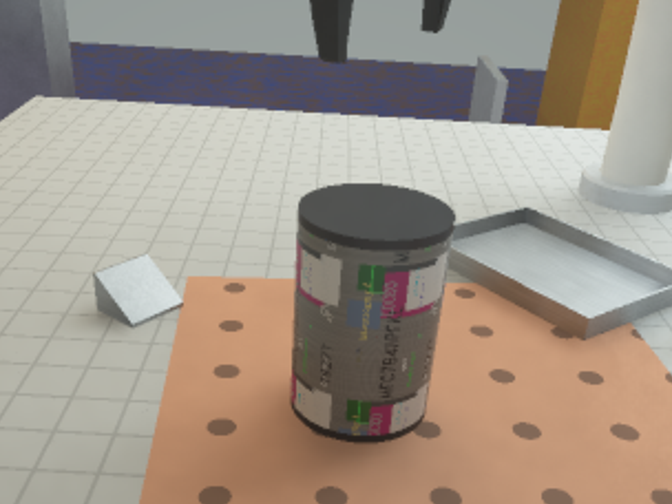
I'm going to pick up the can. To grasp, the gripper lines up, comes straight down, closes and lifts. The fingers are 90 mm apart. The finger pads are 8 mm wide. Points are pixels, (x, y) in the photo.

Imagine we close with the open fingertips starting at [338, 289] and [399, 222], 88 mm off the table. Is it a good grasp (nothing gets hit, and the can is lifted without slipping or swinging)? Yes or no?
Yes
